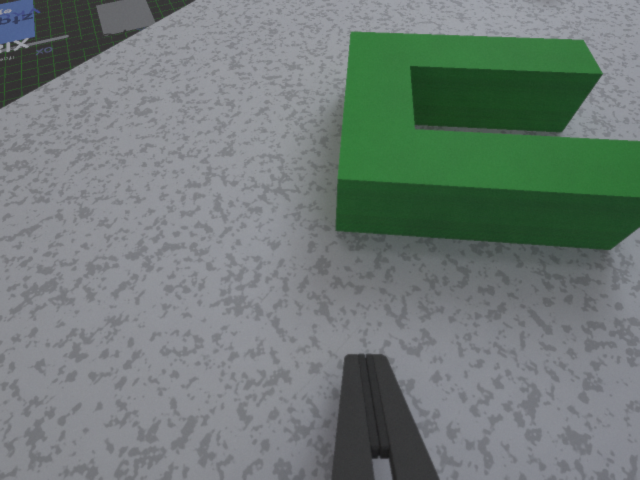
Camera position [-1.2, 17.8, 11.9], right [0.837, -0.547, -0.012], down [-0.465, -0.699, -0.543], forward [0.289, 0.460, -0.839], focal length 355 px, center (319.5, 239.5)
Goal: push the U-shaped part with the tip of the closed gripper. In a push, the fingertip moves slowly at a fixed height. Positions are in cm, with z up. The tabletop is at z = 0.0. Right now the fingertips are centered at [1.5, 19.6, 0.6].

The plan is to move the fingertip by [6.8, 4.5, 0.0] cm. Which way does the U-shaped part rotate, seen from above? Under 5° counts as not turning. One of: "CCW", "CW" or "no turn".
no turn

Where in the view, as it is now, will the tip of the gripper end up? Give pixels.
[429, 178]

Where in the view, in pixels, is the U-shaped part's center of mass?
[451, 128]
